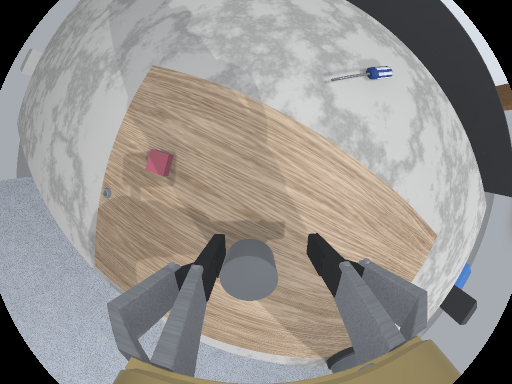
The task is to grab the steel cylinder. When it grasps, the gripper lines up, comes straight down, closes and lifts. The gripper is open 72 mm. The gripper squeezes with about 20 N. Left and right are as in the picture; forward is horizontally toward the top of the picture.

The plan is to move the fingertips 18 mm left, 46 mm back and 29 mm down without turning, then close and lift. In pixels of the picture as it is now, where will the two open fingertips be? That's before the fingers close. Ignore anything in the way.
[216, 269] and [280, 270]

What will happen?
It's held firmly, and lifts cleanly.

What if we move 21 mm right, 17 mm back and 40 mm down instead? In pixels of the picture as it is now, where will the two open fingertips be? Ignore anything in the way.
[250, 243] and [313, 242]

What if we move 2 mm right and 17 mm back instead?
[228, 260] and [307, 259]
